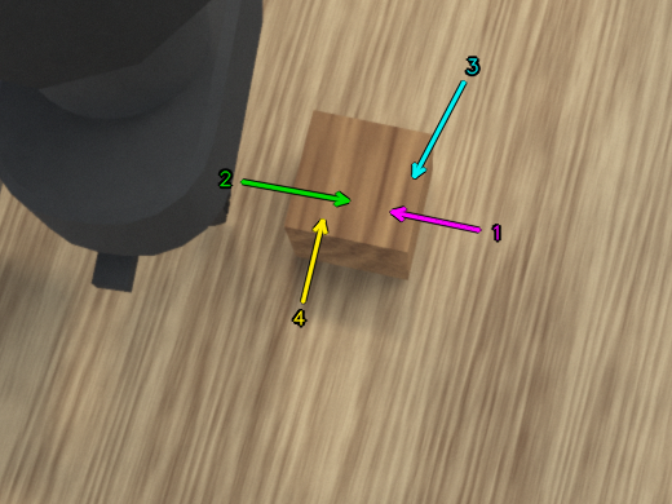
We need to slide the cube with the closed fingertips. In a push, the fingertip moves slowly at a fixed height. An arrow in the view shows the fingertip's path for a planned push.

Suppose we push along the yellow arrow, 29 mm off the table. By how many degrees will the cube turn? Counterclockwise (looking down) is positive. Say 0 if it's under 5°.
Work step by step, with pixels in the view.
The push goes from (303, 301) to (322, 221).
In the view, it goes mostly up.
The center of mass is at (362, 197). Projected to the push's height, it's at (361, 188).
The push's line passes left of the center of mass.
Pushing up, left of the center of mass, turns it clockwise.
Answer: -14
